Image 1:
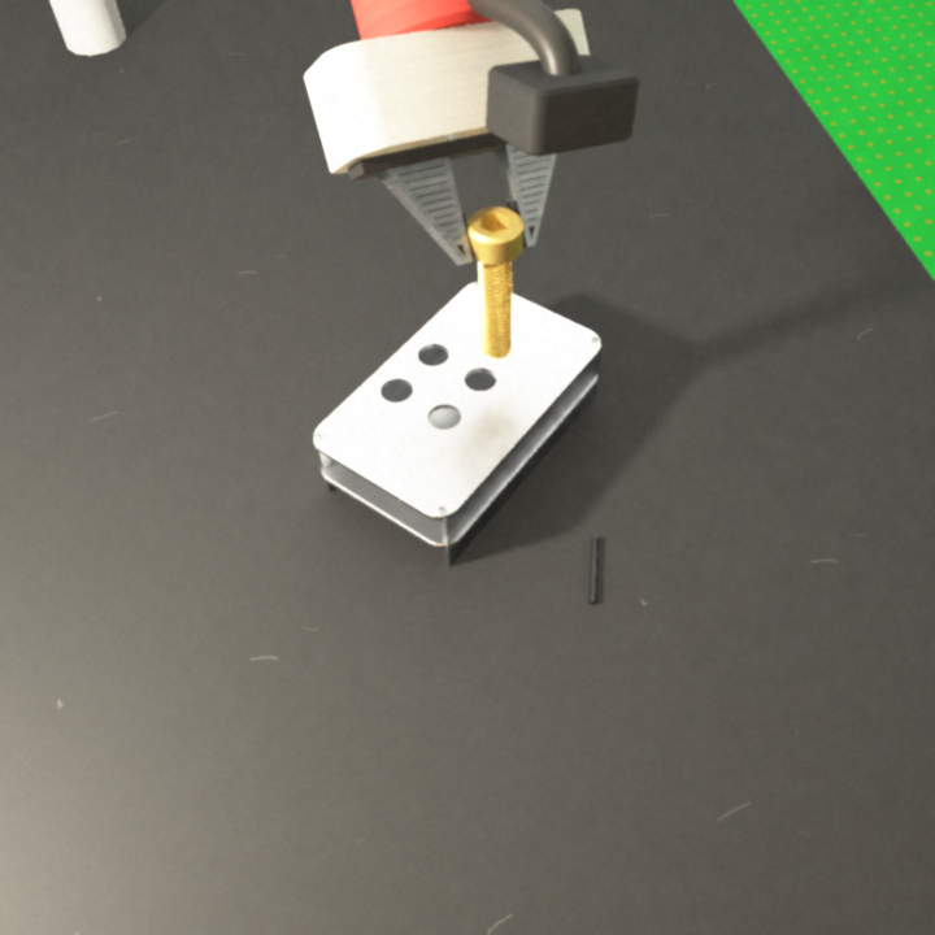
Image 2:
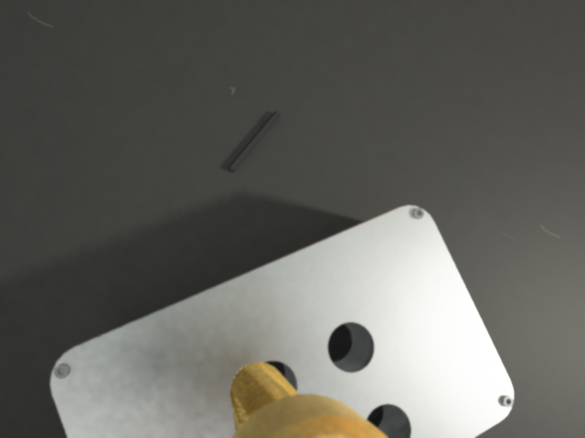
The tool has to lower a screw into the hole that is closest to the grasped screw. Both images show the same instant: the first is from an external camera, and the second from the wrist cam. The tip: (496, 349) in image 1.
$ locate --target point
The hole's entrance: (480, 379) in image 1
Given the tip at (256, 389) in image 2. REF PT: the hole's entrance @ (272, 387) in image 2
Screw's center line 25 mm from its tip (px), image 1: (495, 312)
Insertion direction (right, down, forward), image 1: [0.03, 0.60, 0.80]
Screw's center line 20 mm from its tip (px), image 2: (265, 406)
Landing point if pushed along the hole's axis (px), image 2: (250, 376)
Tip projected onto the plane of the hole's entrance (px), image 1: (496, 378)
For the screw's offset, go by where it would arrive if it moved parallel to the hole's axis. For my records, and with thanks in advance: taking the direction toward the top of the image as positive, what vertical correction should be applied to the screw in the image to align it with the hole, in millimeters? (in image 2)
-3.9 mm
